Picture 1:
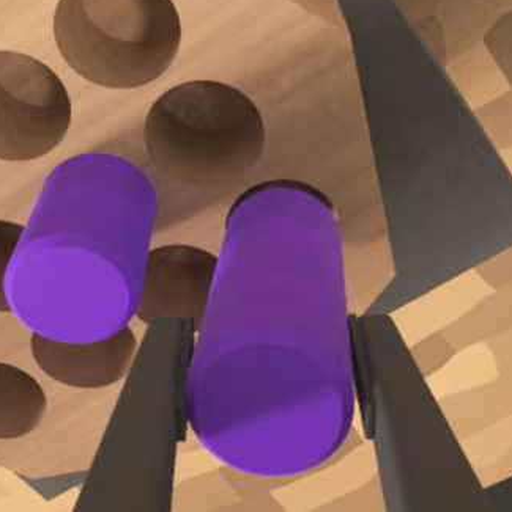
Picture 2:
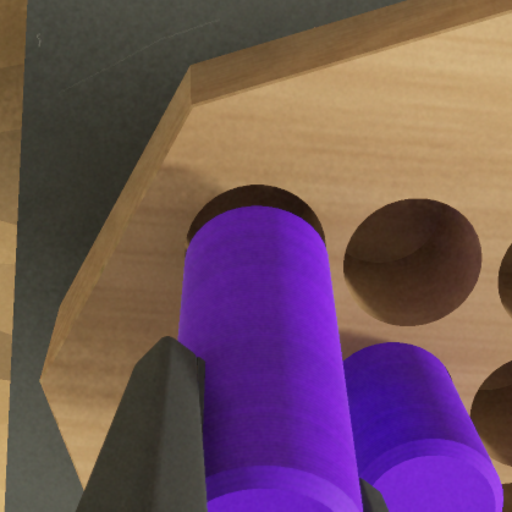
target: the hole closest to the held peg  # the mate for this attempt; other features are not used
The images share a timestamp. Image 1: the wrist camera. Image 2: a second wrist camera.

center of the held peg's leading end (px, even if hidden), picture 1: (283, 239)
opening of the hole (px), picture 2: (255, 251)
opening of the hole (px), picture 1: (282, 228)
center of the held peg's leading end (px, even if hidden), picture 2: (256, 261)
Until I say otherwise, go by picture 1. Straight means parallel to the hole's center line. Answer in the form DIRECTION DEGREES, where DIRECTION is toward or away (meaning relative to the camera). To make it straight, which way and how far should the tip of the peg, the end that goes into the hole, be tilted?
toward 11
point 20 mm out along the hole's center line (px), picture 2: (263, 295)
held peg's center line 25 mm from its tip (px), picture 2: (258, 344)
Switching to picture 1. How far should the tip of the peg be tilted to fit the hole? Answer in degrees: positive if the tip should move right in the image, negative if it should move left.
-4°
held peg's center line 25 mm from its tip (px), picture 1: (278, 287)
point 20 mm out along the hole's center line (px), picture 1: (286, 277)
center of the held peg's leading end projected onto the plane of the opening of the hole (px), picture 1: (282, 228)
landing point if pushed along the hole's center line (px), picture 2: (254, 251)
